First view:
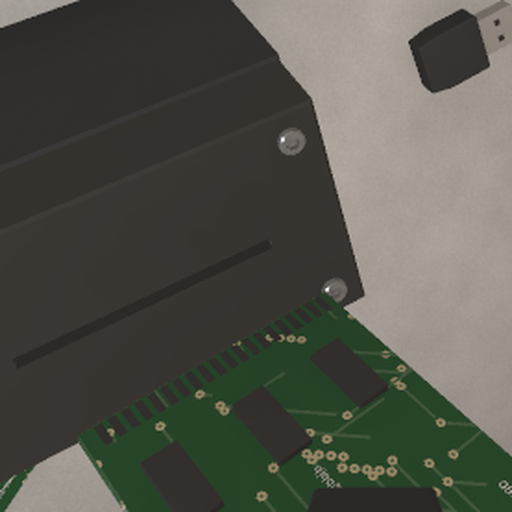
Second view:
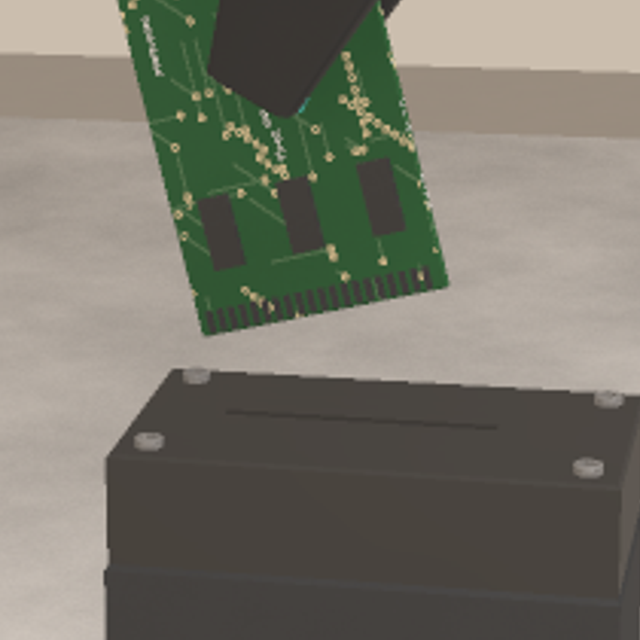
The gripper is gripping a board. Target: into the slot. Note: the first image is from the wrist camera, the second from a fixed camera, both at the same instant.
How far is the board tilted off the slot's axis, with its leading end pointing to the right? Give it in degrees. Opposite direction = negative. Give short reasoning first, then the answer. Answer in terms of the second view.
Leading end at (324, 312)
20 mm back along its center line: (293, 187)
If it were straight, that would be at (324, 187)
The difference has a component of 31.6 px to the left
At about 6.49 px/mm, that's 31.6 / 6.49 = 4.9 mm
Its tail end leans asin(4.9 / 20) = 14° that way, so its leading end points to the right
Answer: 14

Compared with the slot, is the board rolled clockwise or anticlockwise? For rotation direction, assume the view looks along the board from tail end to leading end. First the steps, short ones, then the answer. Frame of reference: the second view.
Across its leading end, its midline runs from (207, 336) to (446, 287)
Matched to the slot, that would run from (197, 341) to (454, 282)
So it's rolled about 13° clockwise
Answer: Clockwise

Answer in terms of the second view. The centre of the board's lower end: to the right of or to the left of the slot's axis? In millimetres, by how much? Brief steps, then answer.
Leading end at (324, 312), slot at (360, 419)
Gap along the axis ≈ 16.6 mm
Pushed straight in, it lands at (324, 413)
Its miss has a component of 35.6 px to the left
Scale that way ≈ 6.39 px/mm
Offset = 35.6 / 6.39 = 5.6 mm
Answer: Left, 5.6 mm

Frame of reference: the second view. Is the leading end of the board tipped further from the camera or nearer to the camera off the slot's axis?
Nearer

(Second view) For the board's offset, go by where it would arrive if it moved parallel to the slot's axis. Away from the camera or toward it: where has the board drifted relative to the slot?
Away from it
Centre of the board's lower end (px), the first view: (213, 359)
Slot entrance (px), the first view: (149, 300)
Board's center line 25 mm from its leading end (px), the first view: (316, 474)
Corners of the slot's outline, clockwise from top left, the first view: (12, 359), (269, 238), (272, 247), (17, 369)
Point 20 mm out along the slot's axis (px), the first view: (176, 385)
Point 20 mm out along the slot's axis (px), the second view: (360, 297)
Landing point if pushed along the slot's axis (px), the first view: (187, 292)

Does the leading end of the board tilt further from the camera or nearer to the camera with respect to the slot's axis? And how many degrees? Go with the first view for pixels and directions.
Nearer, 8°

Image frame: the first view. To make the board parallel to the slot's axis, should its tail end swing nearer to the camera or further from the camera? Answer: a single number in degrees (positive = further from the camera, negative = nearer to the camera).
-8
